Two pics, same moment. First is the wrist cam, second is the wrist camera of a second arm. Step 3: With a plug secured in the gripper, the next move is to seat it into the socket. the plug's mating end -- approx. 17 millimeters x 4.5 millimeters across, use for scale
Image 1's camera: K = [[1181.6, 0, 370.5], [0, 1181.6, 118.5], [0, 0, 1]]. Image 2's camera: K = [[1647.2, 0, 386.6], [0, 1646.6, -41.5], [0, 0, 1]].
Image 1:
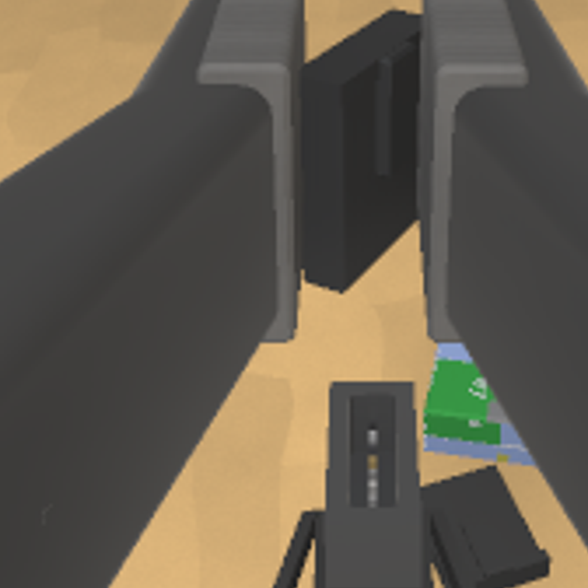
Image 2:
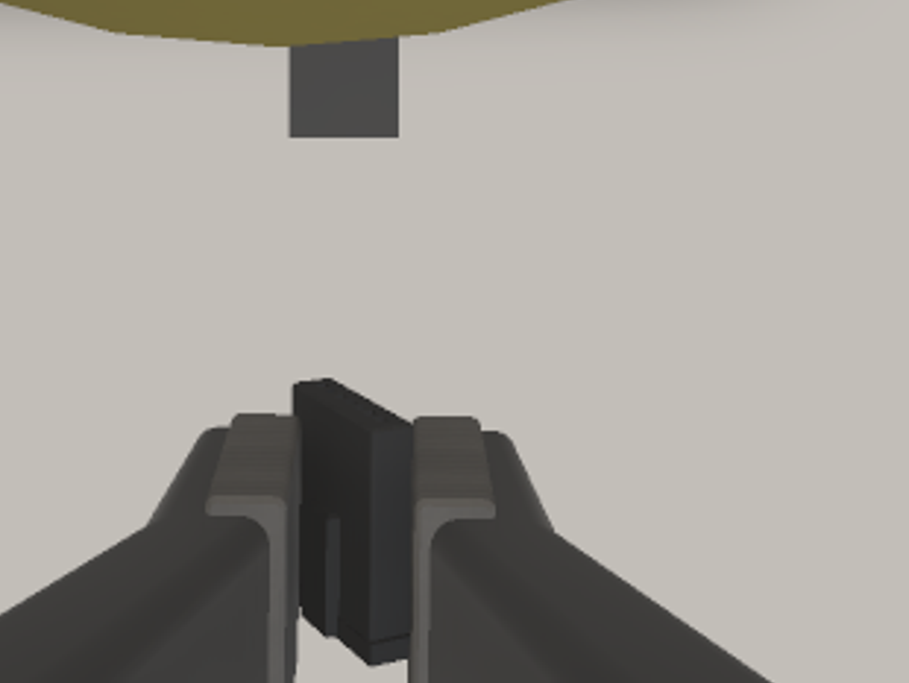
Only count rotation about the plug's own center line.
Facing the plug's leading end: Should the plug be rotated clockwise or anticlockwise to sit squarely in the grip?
Clockwise
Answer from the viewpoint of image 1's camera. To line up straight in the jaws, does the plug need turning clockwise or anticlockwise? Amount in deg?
Anticlockwise, 29°
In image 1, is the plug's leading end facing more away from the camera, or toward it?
Away
